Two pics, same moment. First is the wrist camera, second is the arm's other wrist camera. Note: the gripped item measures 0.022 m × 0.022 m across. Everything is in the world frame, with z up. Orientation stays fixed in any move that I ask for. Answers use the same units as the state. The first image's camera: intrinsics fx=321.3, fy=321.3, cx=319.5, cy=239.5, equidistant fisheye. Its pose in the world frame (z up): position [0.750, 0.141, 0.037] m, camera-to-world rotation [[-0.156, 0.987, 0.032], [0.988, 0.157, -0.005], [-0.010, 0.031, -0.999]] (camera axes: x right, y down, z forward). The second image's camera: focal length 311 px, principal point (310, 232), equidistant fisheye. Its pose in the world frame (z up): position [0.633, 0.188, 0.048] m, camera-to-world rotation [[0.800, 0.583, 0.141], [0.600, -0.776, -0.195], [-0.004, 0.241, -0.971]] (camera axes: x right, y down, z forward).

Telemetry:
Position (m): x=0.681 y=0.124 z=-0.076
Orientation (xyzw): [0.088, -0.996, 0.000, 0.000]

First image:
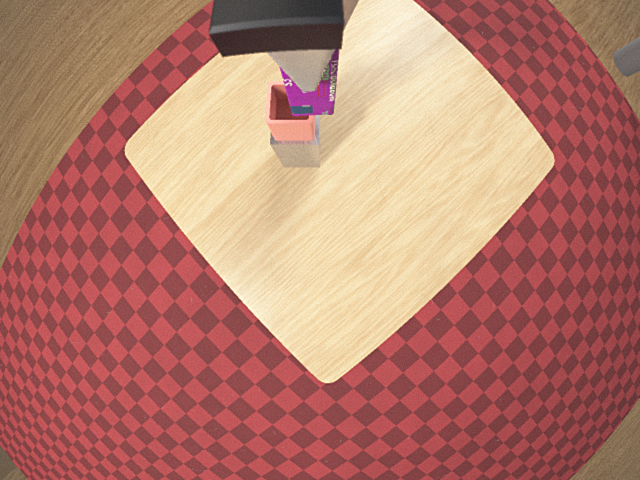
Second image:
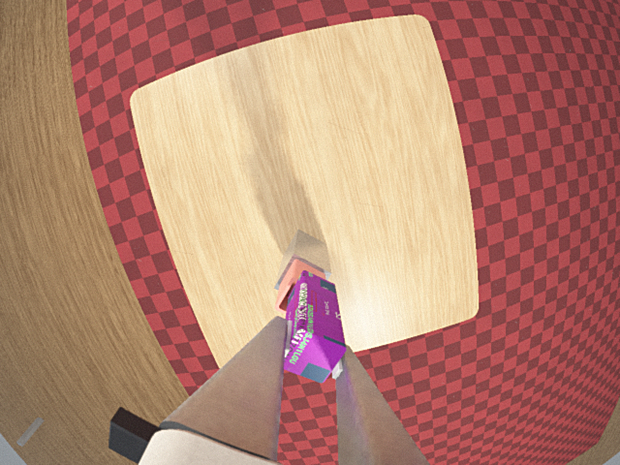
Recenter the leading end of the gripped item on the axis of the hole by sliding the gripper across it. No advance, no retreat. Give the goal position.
x=0.682 y=0.111 z=-0.076
